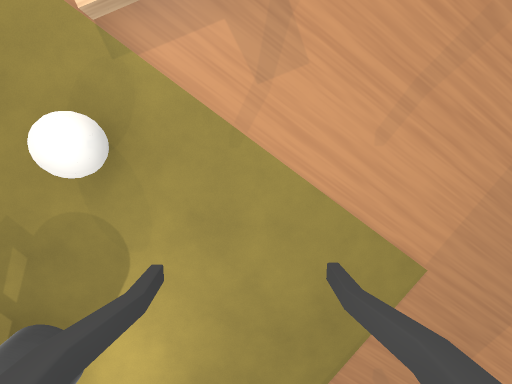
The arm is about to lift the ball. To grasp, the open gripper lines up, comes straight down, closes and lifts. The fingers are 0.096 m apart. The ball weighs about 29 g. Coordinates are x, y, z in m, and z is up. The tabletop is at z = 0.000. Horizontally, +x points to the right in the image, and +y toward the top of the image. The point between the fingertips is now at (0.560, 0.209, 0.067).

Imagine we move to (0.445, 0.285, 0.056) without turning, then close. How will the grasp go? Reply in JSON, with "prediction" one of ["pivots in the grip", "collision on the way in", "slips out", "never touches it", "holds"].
{"prediction": "never touches it"}

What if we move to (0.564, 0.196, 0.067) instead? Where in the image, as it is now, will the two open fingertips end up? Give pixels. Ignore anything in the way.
(170, 293) and (330, 291)

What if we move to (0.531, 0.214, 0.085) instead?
(94, 282) and (282, 279)
